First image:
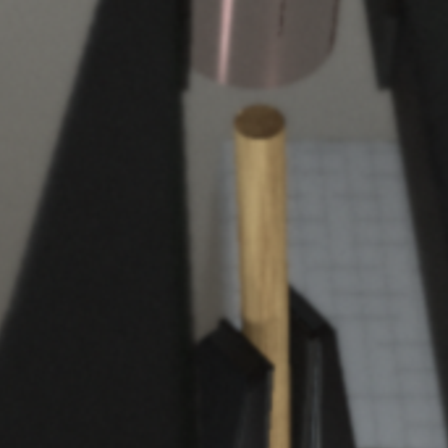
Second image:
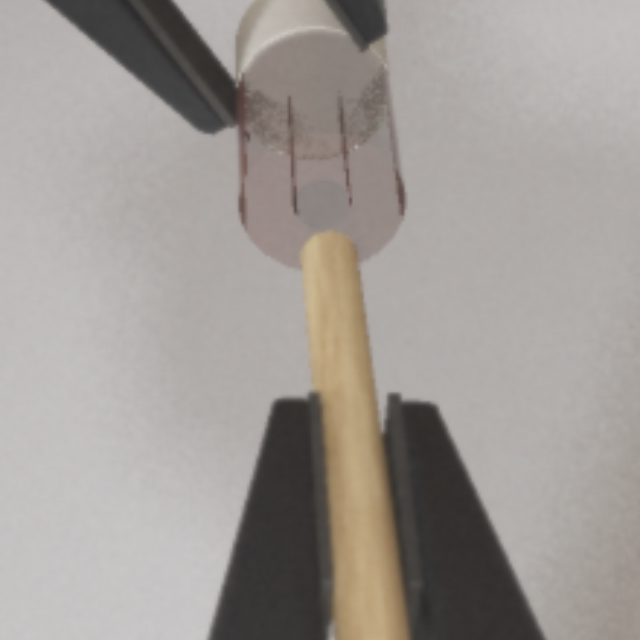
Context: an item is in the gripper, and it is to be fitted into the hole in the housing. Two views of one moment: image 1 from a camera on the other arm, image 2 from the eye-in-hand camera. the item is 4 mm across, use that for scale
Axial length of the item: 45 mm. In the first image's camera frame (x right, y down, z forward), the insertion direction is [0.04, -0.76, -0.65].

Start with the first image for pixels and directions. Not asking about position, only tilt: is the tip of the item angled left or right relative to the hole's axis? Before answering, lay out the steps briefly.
Tip at (259, 119)
20 mm back along its center line: (263, 298)
If it were straight, that would be at (245, 281)
The difference has a component of 19.1 px right
At about 12.0 px/mm, that's 19.1 / 12.0 = 1.6 mm
Its tail end leans asin(1.6 / 20) = 5° that way, so its tip points left
Answer: left

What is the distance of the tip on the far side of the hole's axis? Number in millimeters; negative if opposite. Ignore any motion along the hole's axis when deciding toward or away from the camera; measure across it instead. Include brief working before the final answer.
The first image: tip at (259, 119), hole at (252, 28)
The second image: tip at (329, 254), hole at (322, 204)
Let g be the gap along the axis, d the offset away from the first image's camera, and s the offset to the right in the first image
s ≈ 1.1 mm
In the first image it looks 6.9 mm out along the axis: 0.71 g - 0.71 d = 6.9
In the second image it looks 3.6 mm out along the axis: 0.57 g + 0.67 d - 0.49 s = 3.6
Solving: g = 8.6 mm, d = -1.1 mm
Answer: -1.1

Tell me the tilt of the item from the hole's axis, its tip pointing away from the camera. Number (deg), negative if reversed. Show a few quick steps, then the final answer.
Tip at (259, 119)
20 mm back along its center line: (263, 298)
If it were straight, that would be at (245, 281)
The difference has a component of 16.1 px closer to the camera
At about 9.82 px/mm, that's 16.1 / 9.82 = 1.6 mm
Its tail end leans asin(1.6 / 20) = 5° that way, so its tip points farther from the camera
Answer: 5

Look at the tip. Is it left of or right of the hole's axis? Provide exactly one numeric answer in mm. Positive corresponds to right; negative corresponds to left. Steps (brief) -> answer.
Tip at (259, 119), hole at (252, 28)
Gap along the axis ≈ 8.6 mm
Pushed straight in, it lands at (266, 40)
Its miss has a component of 14.6 px right
Scale that way ≈ 13.5 px/mm
Offset = 14.6 / 13.5 = 1.1 mm
Answer: 1.1
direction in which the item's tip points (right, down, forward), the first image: [-0.03, -0.82, -0.58]
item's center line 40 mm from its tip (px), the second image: (368, 613)
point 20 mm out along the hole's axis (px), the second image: (335, 373)
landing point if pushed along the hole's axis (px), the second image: (324, 186)
